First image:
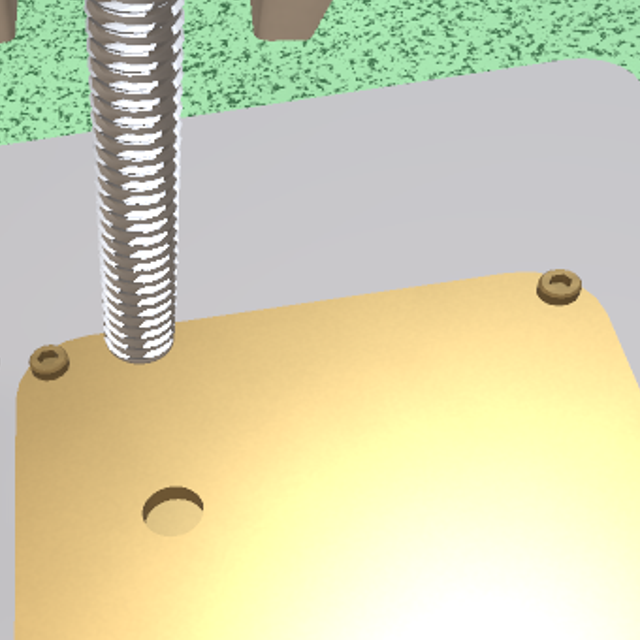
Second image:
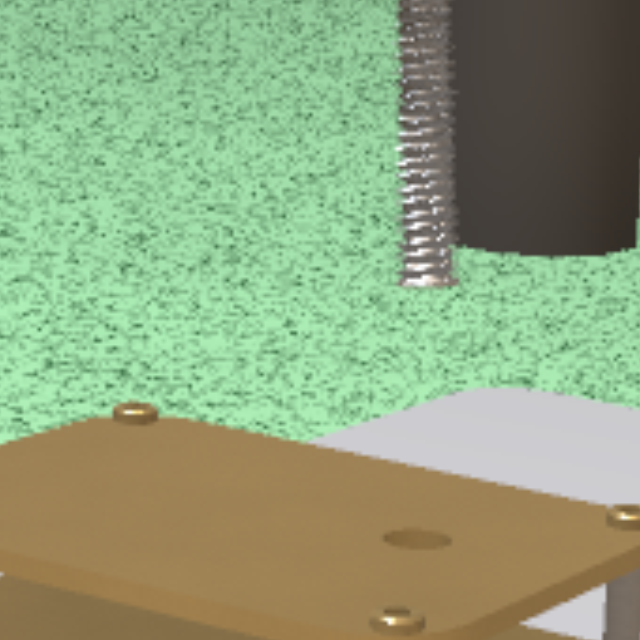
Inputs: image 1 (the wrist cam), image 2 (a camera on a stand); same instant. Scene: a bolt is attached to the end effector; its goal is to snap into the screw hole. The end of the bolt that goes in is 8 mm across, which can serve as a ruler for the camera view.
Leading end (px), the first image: (139, 338)
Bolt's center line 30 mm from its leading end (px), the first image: (135, 92)
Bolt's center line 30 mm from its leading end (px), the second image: (423, 34)
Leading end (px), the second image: (428, 285)
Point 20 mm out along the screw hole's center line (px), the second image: (424, 381)
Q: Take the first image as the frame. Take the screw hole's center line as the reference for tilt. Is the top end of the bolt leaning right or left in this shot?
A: Right.
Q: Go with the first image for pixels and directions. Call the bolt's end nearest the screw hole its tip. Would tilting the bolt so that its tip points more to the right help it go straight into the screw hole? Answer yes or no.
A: yes
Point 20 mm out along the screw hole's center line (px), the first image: (153, 413)
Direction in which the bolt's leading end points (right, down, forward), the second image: [0.02, 0.99, 0.12]
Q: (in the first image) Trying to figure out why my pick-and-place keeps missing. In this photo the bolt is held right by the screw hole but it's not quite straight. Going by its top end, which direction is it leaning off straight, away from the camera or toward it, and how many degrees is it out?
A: Toward the camera, 5°
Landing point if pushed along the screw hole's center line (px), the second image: (416, 539)
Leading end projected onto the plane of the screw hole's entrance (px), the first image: (172, 509)
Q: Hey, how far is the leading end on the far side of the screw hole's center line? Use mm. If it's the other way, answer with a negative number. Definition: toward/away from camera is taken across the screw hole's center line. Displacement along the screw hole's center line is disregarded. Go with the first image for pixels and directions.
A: 0
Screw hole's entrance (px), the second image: (417, 539)
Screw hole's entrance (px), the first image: (172, 511)
